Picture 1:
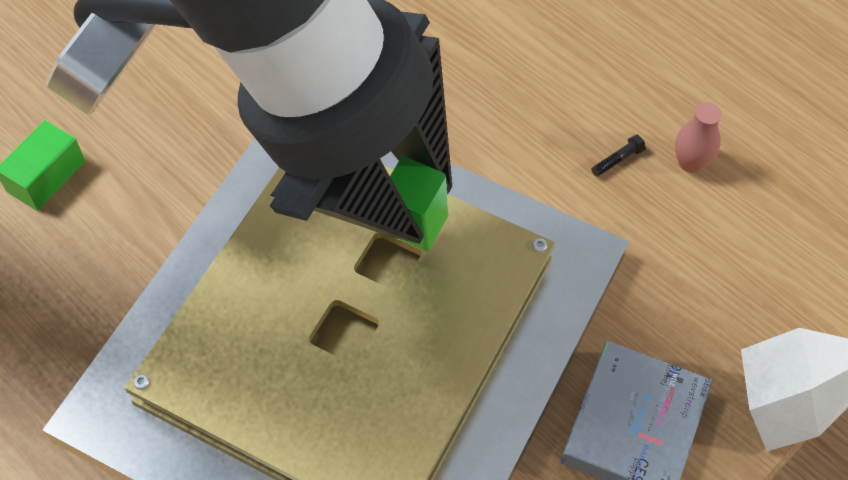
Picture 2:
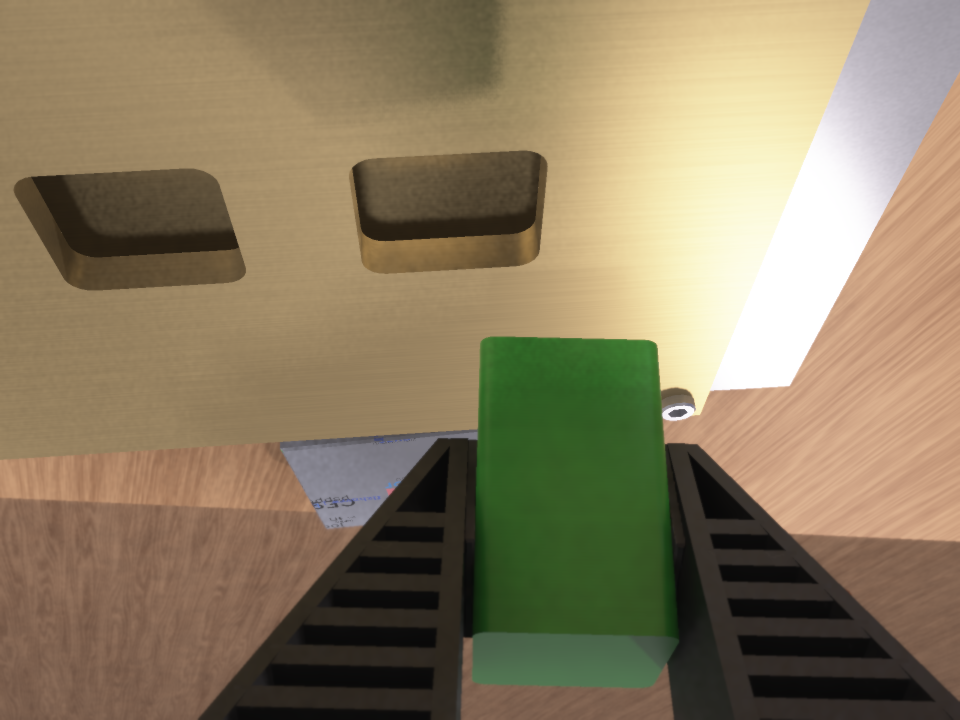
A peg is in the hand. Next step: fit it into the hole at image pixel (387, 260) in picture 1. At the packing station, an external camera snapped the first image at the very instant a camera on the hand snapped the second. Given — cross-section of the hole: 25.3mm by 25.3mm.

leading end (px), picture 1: (417, 222)
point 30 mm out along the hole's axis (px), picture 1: (386, 228)
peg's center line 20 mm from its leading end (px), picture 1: (415, 203)
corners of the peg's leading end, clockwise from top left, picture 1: (407, 194), (450, 213), (427, 252), (384, 232)
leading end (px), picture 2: (563, 382)
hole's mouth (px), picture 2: (449, 216)
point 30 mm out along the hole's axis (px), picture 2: (465, 415)
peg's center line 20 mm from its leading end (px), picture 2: (566, 524)
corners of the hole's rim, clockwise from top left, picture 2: (346, 159), (549, 149), (538, 265), (363, 275)
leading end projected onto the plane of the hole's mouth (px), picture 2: (546, 249)
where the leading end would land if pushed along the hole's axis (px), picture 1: (417, 246)
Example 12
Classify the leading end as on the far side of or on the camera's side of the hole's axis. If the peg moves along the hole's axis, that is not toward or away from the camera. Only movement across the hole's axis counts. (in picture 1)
far side
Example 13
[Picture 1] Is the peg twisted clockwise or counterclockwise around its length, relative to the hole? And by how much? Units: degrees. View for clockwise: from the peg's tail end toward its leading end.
0 deg
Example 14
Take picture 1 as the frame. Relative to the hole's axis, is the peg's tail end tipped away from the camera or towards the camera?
towards
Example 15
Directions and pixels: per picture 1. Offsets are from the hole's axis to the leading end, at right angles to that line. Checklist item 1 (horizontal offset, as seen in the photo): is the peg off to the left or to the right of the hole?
Right
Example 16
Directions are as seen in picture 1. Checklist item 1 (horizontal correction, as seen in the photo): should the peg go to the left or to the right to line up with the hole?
Left
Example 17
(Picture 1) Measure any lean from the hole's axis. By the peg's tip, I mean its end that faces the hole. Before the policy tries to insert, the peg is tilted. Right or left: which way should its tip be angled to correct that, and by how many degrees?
Left, 3 degrees
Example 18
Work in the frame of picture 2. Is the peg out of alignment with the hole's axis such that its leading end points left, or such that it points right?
right
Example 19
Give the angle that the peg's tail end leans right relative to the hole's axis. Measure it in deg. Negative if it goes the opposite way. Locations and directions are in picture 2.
-5
